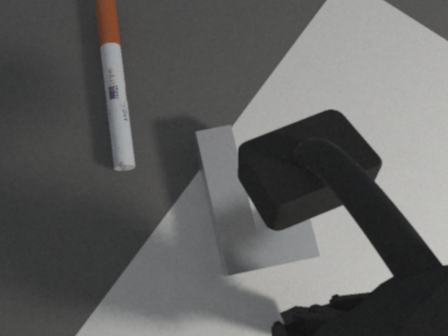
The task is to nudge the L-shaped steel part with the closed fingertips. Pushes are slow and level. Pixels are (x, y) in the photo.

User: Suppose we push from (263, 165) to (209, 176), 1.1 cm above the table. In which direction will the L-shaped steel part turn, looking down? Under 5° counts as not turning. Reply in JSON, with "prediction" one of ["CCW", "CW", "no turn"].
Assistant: {"prediction": "CCW"}
